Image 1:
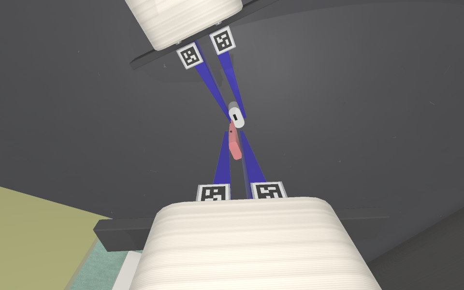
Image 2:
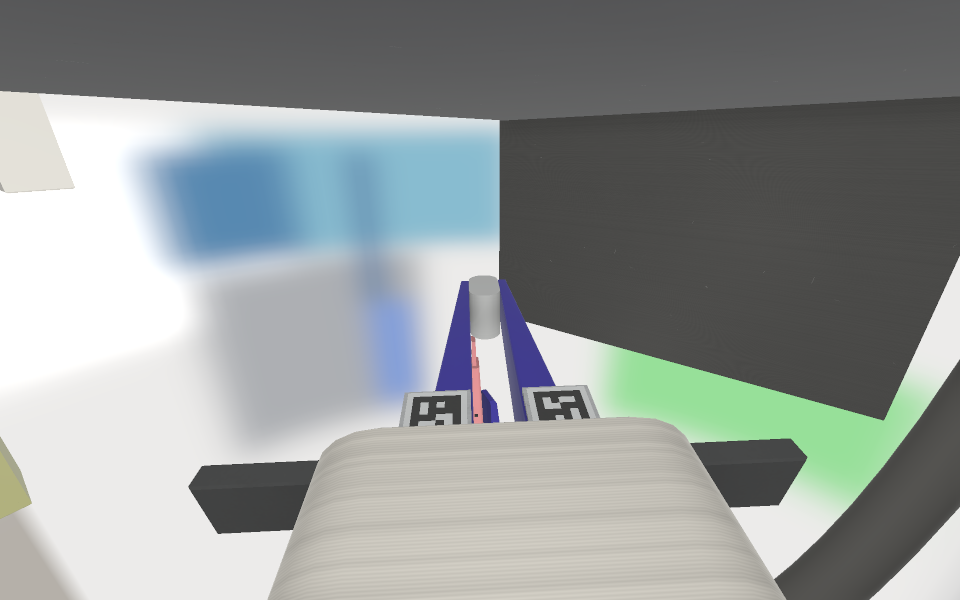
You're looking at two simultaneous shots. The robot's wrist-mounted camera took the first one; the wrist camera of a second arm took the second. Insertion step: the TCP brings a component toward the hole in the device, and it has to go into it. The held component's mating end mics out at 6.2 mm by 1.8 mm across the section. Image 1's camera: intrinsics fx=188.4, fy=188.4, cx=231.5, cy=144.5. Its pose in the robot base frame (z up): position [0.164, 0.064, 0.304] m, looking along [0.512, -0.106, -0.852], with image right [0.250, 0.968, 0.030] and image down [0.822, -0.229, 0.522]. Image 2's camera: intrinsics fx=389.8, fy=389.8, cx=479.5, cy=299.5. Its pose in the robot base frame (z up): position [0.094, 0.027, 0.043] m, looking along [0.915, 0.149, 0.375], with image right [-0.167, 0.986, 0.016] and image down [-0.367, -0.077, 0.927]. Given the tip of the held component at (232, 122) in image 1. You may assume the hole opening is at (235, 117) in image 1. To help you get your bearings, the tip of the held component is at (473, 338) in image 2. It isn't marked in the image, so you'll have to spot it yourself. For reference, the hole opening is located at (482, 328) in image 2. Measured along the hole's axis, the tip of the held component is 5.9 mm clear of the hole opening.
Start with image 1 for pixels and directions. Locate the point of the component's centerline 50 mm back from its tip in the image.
(235, 147)
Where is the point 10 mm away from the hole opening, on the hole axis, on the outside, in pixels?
(235, 121)
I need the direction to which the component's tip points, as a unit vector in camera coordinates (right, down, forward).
[-0.04, -0.52, 0.85]
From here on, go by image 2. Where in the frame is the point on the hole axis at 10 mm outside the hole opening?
(482, 348)
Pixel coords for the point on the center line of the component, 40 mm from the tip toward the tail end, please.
(475, 413)
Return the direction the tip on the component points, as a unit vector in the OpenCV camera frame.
[-0.02, -0.93, -0.38]
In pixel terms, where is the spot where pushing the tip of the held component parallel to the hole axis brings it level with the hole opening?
(472, 326)
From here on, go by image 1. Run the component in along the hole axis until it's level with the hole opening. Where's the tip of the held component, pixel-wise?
(232, 120)
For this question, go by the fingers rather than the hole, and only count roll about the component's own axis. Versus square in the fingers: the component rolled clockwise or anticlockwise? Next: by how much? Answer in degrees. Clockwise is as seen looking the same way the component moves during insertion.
Unclear from this view: somewhere between 12.0° anticlockwise and 43.0° anticlockwise. A closer look or another angle would help.
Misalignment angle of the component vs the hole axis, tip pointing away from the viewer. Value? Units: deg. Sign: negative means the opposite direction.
0.0
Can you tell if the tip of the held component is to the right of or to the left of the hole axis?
Left
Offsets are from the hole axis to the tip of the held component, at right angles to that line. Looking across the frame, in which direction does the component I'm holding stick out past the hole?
To the left.
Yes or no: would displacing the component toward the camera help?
Yes
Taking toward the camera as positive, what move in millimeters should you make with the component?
2.7 mm
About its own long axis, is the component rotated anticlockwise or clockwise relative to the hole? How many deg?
Unclear from this view: probably between 18.0° clockwise and 13.0° anticlockwise. I'd look again from closer, or from another side.
